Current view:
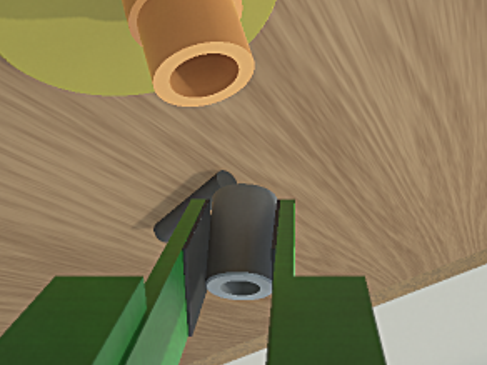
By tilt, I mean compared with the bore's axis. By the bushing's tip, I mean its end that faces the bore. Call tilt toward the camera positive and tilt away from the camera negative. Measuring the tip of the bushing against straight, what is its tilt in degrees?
-9°
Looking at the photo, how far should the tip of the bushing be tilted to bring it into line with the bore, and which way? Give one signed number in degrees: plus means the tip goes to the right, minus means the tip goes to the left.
-17°
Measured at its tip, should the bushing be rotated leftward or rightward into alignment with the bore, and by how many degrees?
Leftward, 17°
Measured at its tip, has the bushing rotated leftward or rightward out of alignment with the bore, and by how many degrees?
Rightward, 17°
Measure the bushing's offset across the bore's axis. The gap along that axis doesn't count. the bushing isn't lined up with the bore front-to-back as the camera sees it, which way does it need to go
forward, toward the camera
